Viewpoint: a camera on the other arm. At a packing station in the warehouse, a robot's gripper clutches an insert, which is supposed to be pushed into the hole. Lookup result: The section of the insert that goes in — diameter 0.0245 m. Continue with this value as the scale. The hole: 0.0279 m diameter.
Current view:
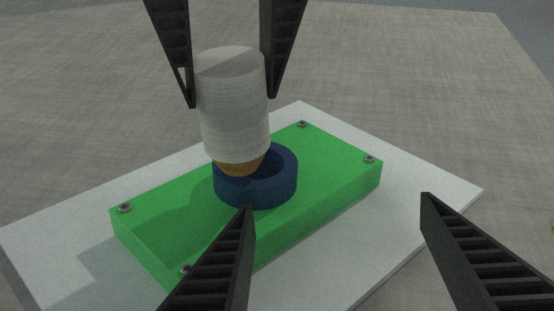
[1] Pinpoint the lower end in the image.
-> [240, 164]
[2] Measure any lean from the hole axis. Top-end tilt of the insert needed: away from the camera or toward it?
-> The top end needs tilting 3° away from the camera.
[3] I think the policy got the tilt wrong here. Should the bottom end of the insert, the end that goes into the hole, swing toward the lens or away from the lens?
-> toward
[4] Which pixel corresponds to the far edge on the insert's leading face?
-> [240, 153]
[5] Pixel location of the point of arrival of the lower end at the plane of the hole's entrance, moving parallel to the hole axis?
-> [240, 172]
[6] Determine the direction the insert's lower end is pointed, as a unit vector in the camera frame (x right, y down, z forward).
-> [0.05, 0.80, 0.60]
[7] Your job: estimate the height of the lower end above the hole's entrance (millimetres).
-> 4.7 mm
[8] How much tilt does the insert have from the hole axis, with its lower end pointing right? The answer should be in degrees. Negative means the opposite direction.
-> 5
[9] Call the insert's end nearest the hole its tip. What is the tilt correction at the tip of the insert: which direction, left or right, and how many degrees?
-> Left, 5°
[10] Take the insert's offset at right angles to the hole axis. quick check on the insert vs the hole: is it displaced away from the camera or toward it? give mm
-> toward the camera, 8.4 mm
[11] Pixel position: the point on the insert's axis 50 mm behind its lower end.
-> [227, 64]
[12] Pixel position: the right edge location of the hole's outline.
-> [284, 161]
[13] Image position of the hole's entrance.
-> [255, 162]
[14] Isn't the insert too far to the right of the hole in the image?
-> No
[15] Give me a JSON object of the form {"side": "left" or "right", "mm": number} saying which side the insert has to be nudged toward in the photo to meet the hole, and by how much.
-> {"side": "right", "mm": 7.0}
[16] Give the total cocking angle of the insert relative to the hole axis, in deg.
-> 5 degrees
